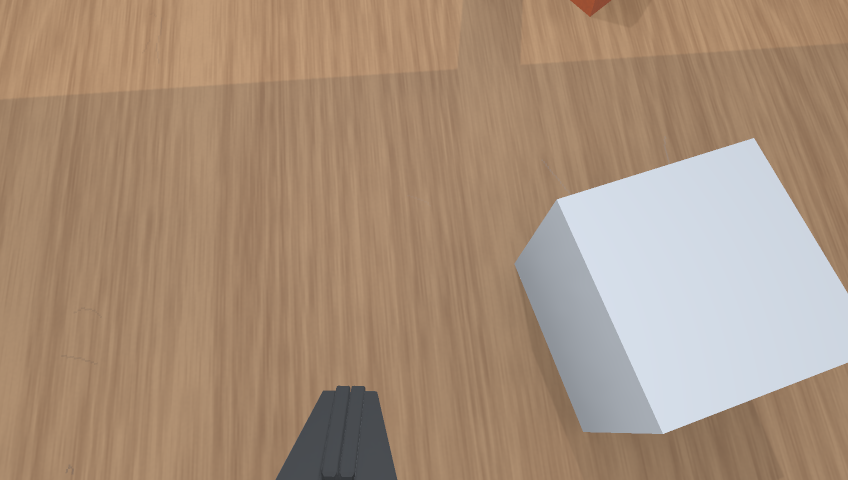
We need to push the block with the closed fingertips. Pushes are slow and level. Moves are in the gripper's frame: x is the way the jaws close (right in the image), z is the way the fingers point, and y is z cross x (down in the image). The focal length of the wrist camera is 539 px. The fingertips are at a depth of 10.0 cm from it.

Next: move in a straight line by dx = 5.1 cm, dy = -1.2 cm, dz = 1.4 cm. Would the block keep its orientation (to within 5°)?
Yes

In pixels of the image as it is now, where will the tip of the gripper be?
(611, 320)

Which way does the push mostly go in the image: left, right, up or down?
right

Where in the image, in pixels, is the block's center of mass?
(661, 297)

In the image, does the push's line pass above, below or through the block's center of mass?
Through it
